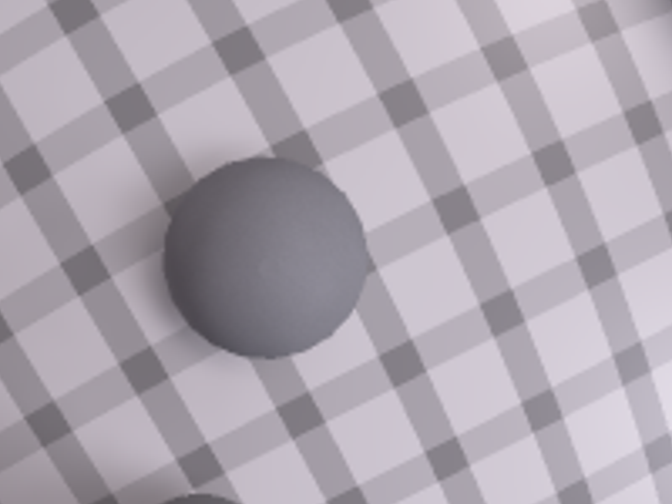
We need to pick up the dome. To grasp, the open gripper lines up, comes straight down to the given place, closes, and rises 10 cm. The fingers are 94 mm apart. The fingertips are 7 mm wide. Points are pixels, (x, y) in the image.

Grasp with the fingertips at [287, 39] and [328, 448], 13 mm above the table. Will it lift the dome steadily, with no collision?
No.
